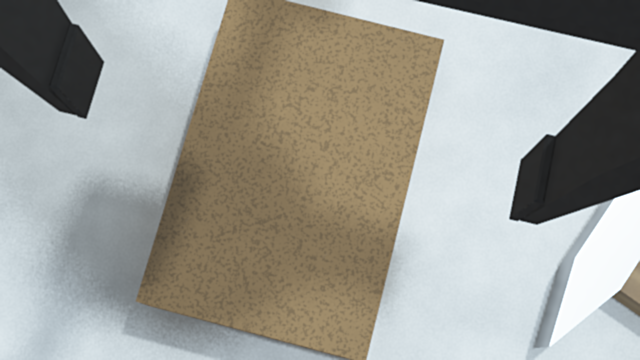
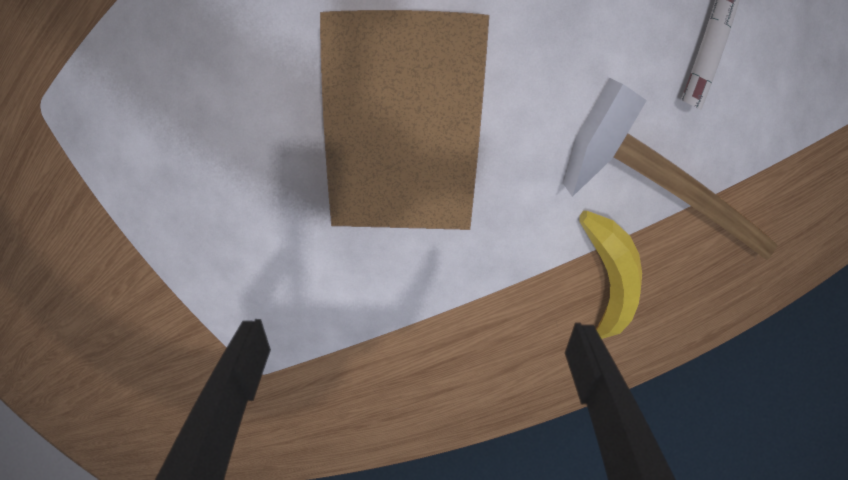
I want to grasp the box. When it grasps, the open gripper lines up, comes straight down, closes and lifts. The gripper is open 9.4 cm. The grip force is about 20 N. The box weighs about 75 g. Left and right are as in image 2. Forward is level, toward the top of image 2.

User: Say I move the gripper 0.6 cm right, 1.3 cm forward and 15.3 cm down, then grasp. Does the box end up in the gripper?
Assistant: No.
